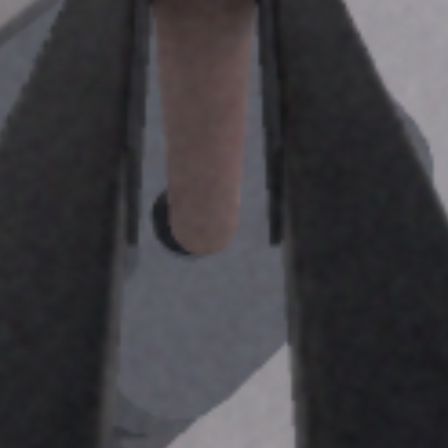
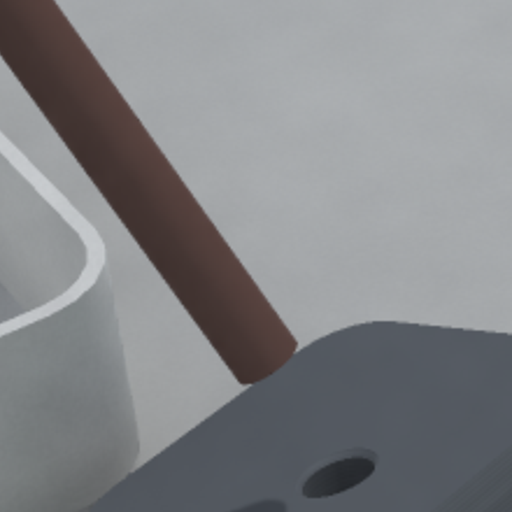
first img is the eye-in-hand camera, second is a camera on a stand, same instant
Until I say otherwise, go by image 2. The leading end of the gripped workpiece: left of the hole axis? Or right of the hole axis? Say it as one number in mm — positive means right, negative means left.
-2.6
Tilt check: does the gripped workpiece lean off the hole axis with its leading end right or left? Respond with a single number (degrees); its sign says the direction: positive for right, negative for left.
+13
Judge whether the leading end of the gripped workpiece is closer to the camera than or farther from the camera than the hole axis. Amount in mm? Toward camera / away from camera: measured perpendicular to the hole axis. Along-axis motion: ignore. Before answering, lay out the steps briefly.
Image 2: leading end at (267, 361), hole at (335, 472)
Image 1: leading end at (203, 220), hole at (187, 217)
Let g be the gap along the axis, d the offset away from image 2's camera, and s the offset to the right in image 2
s ≈ -2.6 mm
In image 2 it looks 15.3 mm out along the axis: 0.9 g + 0.43 d = 15.3
In image 1 it looks 1.7 mm across the axis (down is positive): -0.8 d + 0.6 s = 1.7
Solving: g = 18.9 mm, d = -4.1 mm
Final answer: closer, 4.1 mm
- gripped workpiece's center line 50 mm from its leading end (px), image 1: (203, 119)
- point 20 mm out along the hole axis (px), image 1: (221, 183)
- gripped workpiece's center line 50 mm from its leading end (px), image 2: (21, 20)
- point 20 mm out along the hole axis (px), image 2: (280, 334)
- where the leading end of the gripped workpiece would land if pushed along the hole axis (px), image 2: (321, 494)
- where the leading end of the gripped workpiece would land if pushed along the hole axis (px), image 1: (172, 250)
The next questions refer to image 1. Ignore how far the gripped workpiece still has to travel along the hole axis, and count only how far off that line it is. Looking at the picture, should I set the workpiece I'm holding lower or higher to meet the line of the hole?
higher
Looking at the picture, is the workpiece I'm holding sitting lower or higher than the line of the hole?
lower
